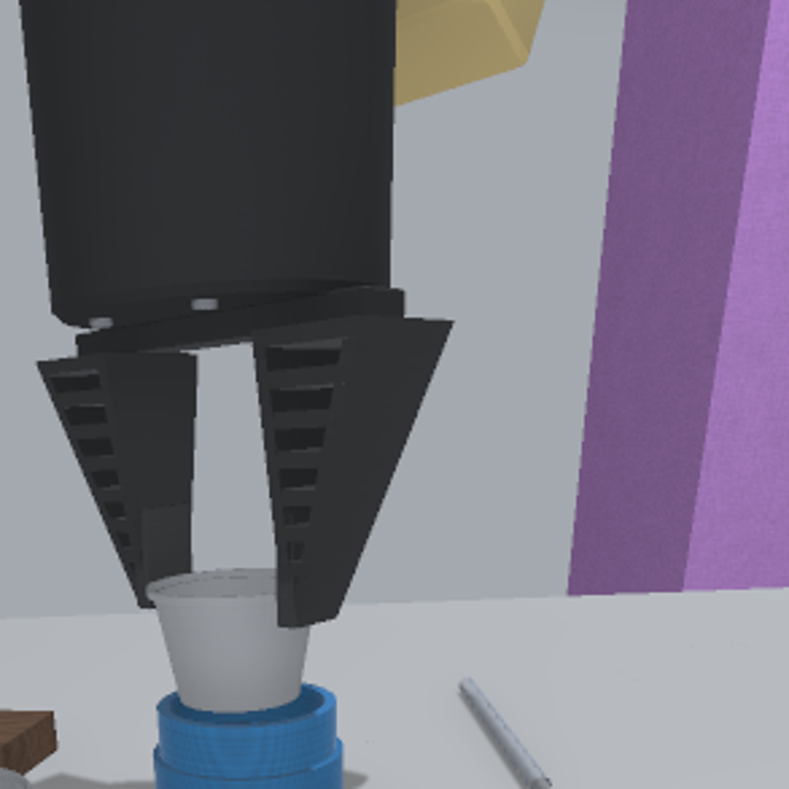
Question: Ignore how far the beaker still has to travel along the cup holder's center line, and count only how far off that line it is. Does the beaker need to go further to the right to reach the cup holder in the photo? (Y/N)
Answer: Y
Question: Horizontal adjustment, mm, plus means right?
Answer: 1.7 mm
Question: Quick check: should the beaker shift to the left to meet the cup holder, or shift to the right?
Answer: It should shift to the right.
